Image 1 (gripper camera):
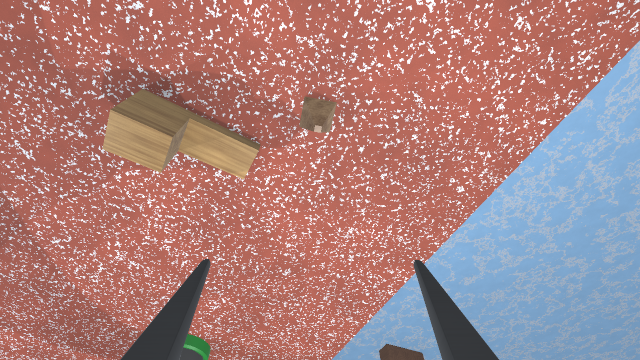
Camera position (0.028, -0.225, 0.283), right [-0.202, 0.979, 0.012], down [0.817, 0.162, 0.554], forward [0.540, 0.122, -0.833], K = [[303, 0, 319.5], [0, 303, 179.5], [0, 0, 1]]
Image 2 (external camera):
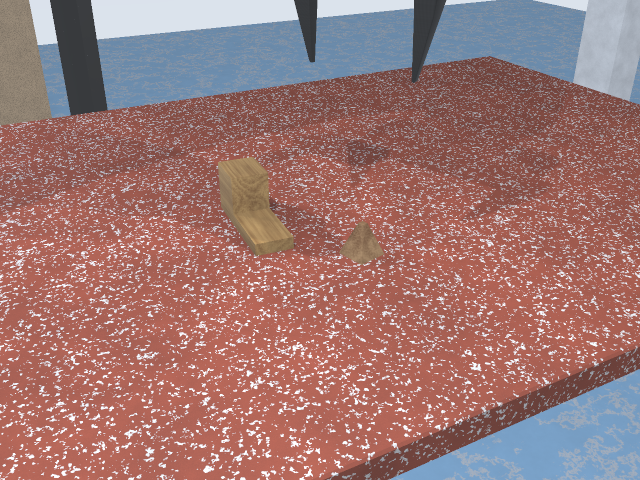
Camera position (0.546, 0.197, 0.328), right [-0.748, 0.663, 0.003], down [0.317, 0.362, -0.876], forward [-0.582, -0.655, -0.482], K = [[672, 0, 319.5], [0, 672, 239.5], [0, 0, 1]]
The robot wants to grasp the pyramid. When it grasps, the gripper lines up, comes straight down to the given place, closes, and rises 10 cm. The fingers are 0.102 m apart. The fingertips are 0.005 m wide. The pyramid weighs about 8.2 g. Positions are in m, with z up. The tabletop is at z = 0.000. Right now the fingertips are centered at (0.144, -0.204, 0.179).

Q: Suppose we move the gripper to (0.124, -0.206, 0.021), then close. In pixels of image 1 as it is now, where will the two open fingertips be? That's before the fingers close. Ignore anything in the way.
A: (258, 107) and (372, 109)

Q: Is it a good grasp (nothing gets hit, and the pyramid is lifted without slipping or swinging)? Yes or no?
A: No

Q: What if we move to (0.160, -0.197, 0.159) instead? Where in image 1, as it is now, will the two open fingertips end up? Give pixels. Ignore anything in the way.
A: (231, 254) and (405, 255)

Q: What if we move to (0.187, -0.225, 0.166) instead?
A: (178, 288) and (348, 288)
